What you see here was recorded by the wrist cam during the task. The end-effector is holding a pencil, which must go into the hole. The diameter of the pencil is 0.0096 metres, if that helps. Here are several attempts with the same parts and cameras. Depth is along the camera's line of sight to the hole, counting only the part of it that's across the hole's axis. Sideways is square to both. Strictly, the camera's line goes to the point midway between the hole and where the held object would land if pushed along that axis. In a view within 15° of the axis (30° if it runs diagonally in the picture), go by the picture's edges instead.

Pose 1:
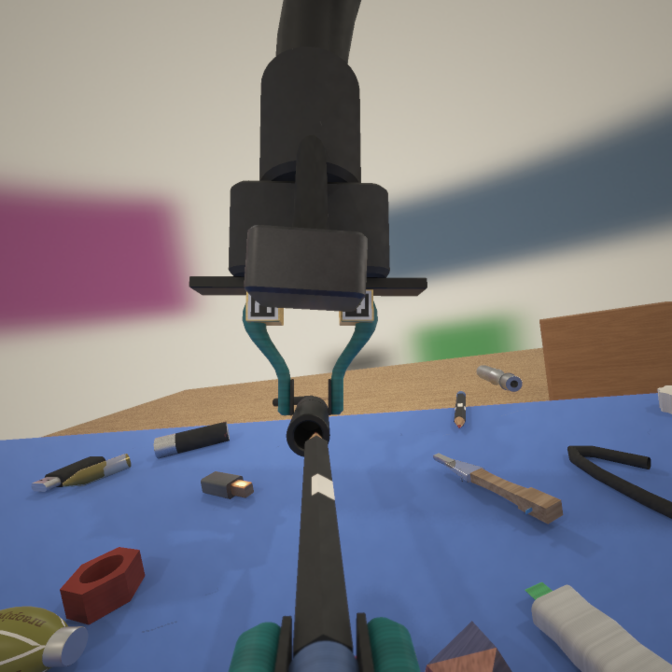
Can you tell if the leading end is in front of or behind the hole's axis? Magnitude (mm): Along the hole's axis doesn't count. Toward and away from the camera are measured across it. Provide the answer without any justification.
In front, 1.7 mm

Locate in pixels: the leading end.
(315, 433)

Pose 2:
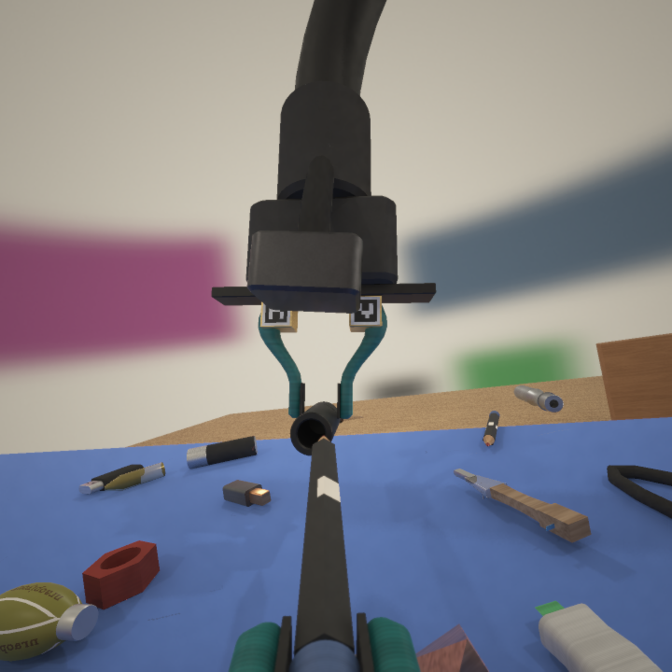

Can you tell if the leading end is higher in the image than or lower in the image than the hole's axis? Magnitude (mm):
Lower, 0.4 mm

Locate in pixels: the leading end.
(323, 436)

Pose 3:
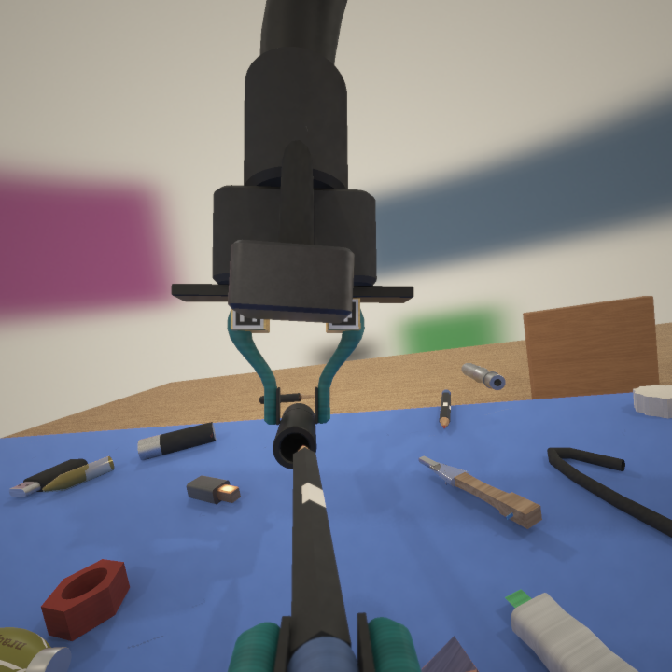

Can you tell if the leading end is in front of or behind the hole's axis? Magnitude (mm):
In front, 1.6 mm

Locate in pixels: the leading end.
(303, 446)

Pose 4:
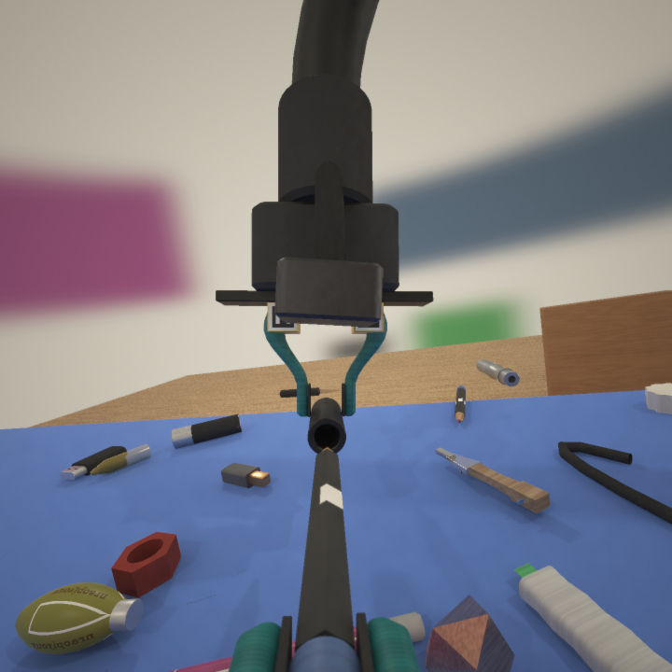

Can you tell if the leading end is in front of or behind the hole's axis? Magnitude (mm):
In front, 1.9 mm

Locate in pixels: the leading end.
(327, 448)

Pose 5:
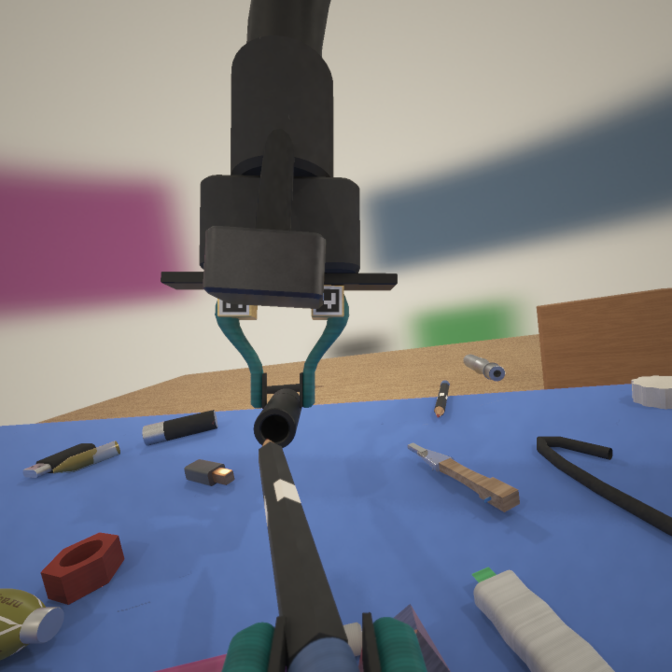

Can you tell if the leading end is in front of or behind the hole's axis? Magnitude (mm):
Behind, 2.0 mm

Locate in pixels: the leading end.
(266, 440)
